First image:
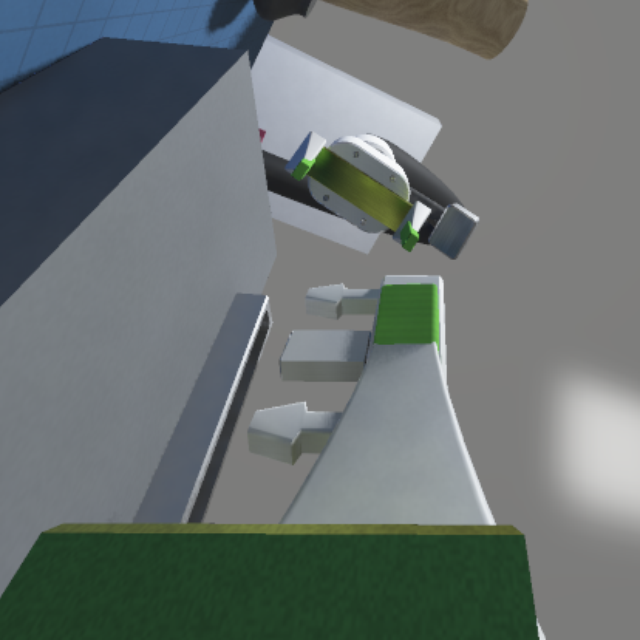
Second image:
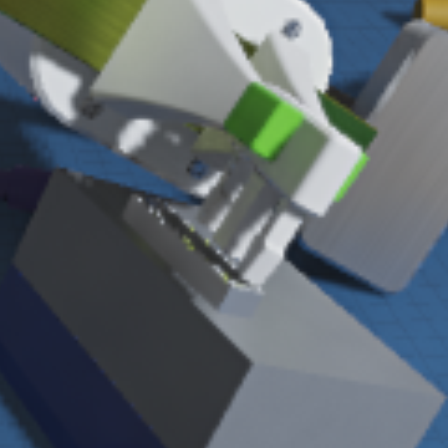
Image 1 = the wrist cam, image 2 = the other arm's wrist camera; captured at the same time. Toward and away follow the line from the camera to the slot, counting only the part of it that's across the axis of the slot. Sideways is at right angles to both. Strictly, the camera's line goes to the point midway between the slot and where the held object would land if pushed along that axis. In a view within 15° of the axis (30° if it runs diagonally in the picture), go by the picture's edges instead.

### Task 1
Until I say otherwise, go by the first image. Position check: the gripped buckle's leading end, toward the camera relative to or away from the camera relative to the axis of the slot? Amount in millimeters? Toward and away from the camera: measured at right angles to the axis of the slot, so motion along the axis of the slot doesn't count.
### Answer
Away, 9.9 mm
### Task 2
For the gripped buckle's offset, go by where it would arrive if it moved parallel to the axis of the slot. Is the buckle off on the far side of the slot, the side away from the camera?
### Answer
Yes
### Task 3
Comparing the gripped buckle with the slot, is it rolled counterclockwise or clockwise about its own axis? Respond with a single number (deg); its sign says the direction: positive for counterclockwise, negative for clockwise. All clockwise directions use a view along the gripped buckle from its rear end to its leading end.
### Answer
-18
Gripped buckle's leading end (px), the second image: x=225, y=250
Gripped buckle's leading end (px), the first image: x=285, y=354
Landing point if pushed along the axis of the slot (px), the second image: x=215, y=269
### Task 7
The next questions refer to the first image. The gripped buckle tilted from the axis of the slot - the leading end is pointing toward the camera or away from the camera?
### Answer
Away
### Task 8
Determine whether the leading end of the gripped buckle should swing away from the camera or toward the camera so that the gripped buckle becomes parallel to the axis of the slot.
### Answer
Toward
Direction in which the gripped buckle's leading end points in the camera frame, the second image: [-0.51, 0.83, 0.24]
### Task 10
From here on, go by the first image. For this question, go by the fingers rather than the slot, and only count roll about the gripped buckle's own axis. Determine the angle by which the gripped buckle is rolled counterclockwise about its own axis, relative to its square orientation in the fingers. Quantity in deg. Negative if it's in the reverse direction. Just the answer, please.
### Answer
-13
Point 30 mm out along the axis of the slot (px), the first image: x=407, y=444
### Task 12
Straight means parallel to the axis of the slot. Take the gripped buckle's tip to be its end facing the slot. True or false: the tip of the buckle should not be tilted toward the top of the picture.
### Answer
False
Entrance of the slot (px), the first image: x=226, y=433
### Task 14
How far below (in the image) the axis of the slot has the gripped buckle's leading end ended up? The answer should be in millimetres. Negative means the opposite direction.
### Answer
-11.9
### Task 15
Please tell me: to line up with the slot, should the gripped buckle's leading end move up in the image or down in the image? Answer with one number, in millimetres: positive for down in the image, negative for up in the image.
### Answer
+11.9
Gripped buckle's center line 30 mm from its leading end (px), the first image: x=433, y=356
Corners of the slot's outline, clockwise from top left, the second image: x=142, y=197, x=163, y=203, x=255, y=287, x=233, y=282
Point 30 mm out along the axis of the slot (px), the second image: x=259, y=116
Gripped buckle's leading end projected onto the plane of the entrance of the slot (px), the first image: x=262, y=352
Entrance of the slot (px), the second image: x=196, y=240
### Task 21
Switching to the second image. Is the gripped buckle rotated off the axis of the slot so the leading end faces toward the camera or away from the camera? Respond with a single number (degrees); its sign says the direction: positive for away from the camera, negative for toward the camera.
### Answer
-4
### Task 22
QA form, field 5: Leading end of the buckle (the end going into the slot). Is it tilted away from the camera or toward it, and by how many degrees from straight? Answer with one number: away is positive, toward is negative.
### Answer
-4°
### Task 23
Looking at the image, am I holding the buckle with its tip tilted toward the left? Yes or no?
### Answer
Yes
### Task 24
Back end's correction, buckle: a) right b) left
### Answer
b
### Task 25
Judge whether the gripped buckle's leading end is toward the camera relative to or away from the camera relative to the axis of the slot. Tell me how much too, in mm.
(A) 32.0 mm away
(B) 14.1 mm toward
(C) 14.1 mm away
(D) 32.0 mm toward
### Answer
B
